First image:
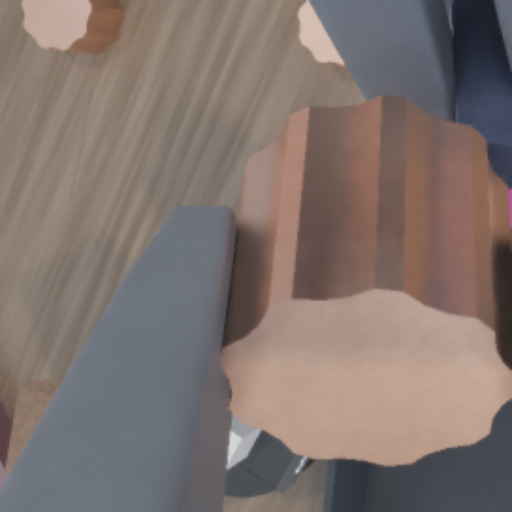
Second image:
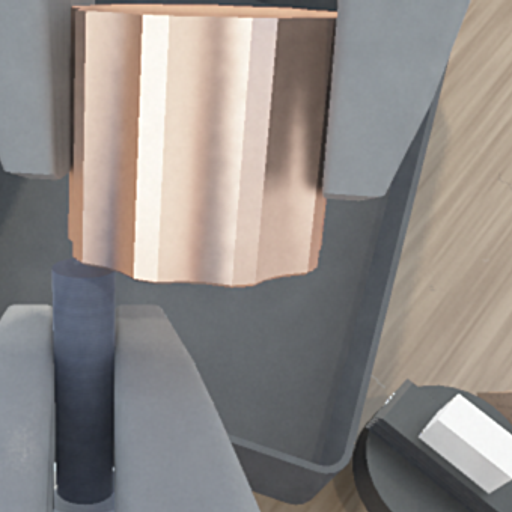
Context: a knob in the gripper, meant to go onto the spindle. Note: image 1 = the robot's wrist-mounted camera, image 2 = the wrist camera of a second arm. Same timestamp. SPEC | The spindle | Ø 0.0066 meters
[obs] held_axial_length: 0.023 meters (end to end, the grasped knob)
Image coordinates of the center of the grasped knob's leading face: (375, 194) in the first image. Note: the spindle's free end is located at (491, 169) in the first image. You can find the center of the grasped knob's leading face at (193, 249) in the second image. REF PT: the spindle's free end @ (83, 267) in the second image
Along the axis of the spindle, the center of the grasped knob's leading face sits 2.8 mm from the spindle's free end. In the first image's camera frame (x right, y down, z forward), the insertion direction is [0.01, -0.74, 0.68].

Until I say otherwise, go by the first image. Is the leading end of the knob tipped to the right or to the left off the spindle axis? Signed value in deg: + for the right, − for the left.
1
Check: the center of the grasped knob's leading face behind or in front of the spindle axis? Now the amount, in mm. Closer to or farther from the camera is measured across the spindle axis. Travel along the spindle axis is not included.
0 mm
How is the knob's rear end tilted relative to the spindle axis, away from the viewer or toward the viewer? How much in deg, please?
2° away
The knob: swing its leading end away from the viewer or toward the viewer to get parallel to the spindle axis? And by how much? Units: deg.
2° away
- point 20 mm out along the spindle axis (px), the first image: (502, 326)
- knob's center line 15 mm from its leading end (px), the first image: (370, 316)
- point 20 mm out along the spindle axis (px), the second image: (82, 67)
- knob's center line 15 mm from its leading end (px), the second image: (202, 95)
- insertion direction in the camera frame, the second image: [0.00, 0.91, 0.41]
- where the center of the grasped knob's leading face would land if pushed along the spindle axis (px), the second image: (192, 275)
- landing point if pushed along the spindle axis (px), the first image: (376, 174)
